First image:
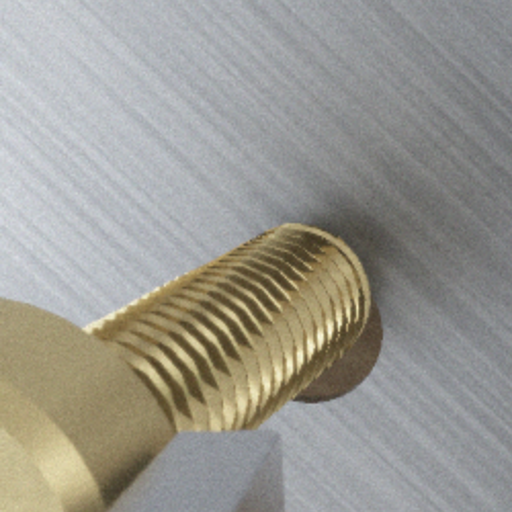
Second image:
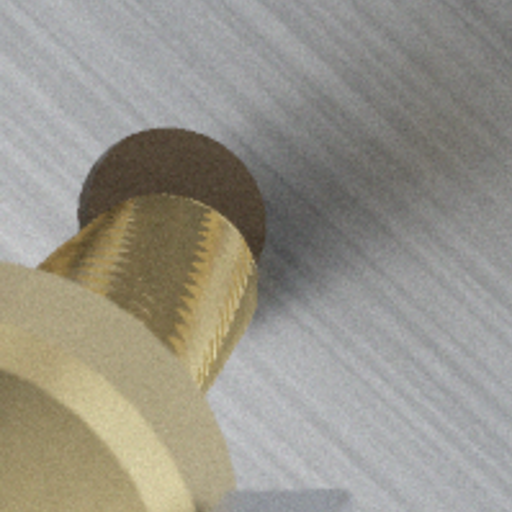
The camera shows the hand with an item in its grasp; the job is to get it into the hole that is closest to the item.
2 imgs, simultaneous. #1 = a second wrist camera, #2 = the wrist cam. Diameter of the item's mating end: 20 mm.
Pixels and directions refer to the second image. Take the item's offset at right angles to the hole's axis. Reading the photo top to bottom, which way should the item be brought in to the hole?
Toward the top

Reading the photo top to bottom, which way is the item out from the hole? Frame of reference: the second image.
Toward the bottom

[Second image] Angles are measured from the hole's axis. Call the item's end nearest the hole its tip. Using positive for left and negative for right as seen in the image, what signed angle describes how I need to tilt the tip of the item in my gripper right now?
-8.5°

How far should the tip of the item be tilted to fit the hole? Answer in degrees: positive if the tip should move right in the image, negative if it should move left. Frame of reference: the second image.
+8.5°

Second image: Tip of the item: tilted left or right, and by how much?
Left by 8.5°
